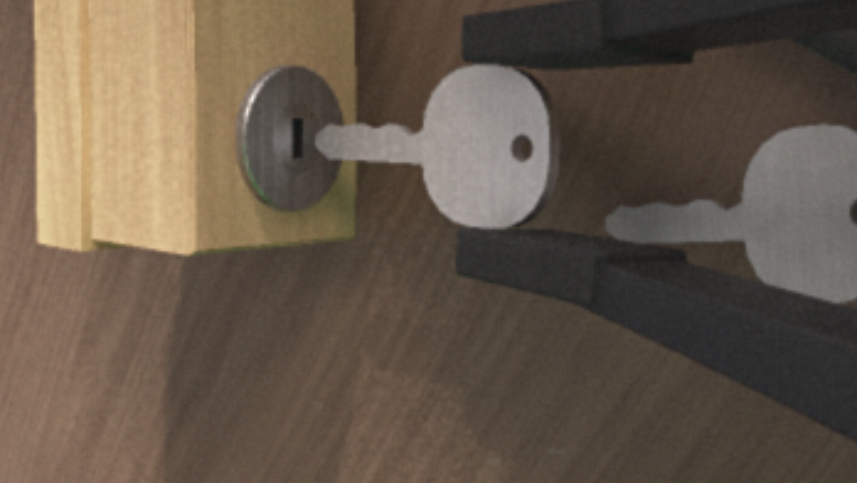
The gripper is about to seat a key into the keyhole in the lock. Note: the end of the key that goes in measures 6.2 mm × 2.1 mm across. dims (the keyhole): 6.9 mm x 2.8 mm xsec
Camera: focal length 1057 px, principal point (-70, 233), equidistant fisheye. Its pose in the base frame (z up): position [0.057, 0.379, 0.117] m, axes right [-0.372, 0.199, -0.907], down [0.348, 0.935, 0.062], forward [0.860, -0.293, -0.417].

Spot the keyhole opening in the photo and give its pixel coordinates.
(297, 138)

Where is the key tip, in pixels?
(319, 140)

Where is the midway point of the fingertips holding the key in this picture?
(507, 147)

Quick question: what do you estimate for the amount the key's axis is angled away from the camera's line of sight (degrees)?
46

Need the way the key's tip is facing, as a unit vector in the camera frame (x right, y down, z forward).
[-0.42, -0.09, 0.90]

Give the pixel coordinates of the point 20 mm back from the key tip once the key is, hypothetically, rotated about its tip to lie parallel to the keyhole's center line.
(406, 143)

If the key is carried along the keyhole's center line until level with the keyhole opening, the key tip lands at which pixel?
(313, 140)

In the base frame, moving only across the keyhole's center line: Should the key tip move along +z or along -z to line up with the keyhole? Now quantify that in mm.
4 mm +z

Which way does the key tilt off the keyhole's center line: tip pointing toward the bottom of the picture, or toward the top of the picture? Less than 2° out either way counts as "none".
none

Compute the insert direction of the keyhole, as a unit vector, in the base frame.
[0.90, -0.43, 0.00]

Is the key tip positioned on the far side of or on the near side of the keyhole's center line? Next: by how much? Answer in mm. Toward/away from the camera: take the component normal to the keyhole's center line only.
4 mm to the far side

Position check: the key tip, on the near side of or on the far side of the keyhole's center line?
far side

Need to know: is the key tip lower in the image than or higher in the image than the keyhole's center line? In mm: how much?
0 mm

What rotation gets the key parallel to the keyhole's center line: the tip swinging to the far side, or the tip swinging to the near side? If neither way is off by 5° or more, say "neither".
neither

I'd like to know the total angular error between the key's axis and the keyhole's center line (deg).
0
